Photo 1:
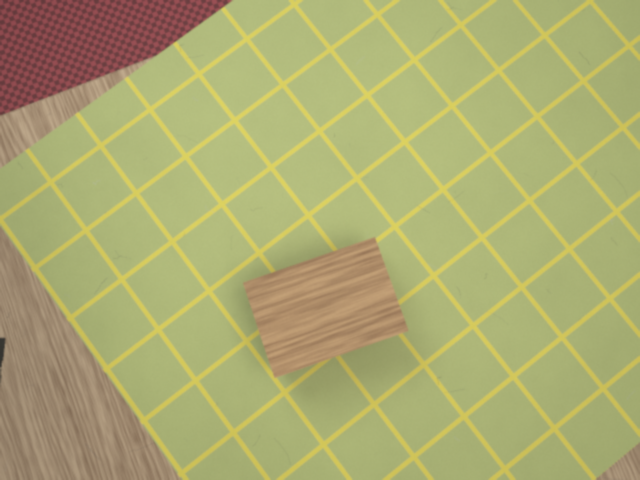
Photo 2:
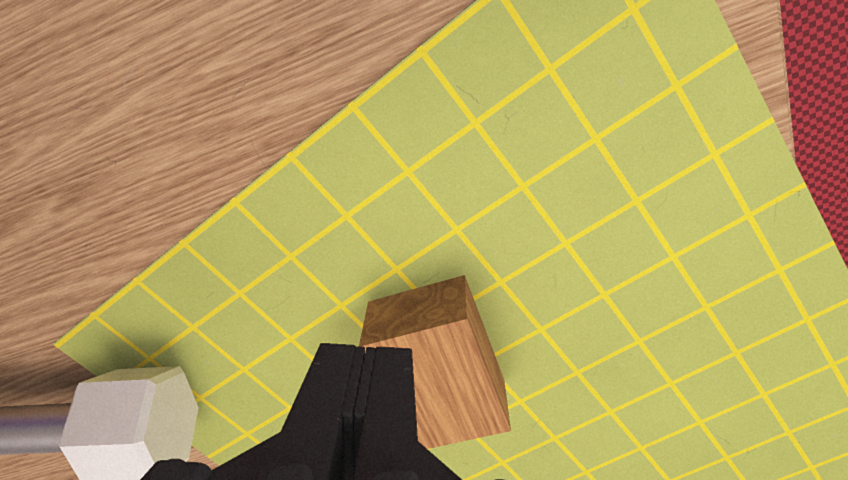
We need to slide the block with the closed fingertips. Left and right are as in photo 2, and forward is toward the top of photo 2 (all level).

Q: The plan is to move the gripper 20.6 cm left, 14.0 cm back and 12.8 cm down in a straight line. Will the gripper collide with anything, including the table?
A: Yes.
